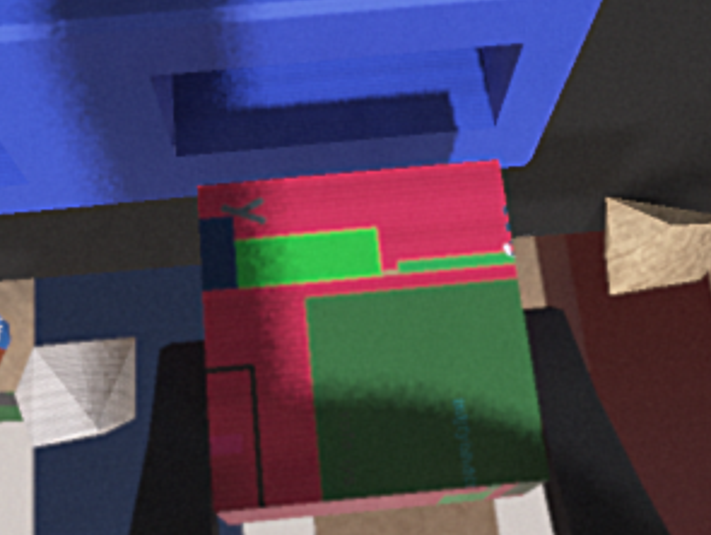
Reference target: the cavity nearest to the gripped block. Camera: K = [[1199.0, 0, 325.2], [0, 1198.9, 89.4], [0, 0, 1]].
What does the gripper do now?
It's lined up and straight, so guide it straight in.
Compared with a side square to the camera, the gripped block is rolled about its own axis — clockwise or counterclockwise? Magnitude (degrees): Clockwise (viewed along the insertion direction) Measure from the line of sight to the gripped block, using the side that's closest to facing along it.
3 deg clockwise
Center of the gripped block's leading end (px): [347, 196]
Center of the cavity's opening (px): [336, 104]
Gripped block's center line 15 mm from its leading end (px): [364, 357]
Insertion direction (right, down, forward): [-0.10, -0.91, 0.40]
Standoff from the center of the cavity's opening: 9.0 mm
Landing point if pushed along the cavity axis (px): [337, 108]
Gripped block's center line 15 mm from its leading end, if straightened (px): [364, 357]
